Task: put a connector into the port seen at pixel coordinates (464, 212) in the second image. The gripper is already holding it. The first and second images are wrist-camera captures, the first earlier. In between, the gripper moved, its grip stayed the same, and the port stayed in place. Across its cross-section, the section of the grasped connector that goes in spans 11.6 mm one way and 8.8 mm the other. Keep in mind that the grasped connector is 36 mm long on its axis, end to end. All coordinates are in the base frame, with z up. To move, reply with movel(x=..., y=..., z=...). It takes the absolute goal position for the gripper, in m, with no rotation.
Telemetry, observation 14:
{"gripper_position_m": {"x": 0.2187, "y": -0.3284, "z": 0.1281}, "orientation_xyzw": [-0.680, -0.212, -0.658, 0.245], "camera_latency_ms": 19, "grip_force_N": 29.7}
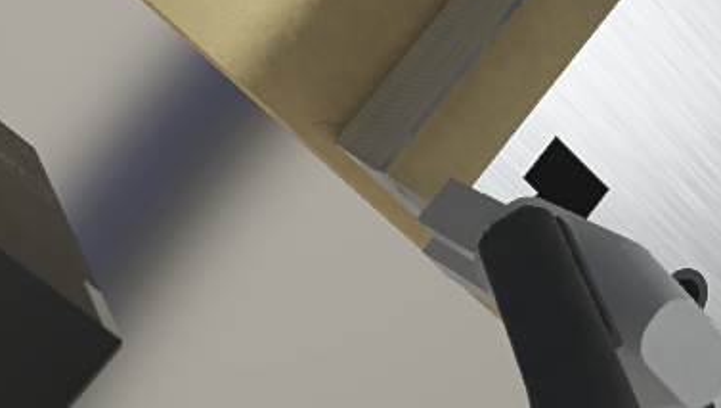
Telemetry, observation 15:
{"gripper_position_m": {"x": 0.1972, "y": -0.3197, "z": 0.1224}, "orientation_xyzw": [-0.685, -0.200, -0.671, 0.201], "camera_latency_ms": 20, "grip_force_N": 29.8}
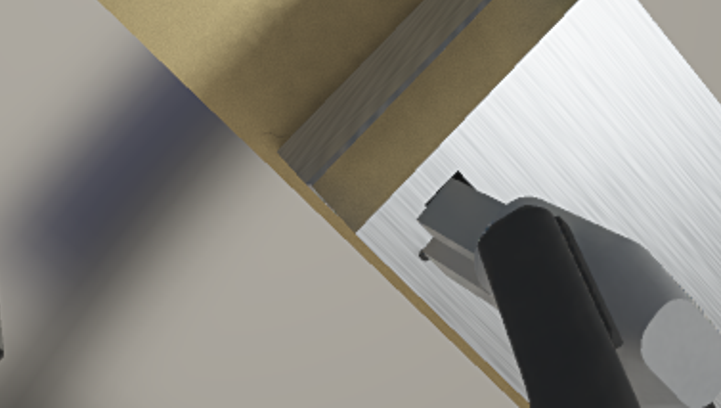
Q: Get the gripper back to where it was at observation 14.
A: movel(x=0.2187, y=-0.3284, z=0.1281)
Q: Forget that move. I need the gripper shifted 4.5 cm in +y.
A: movel(x=0.1972, y=-0.2747, z=0.1224)
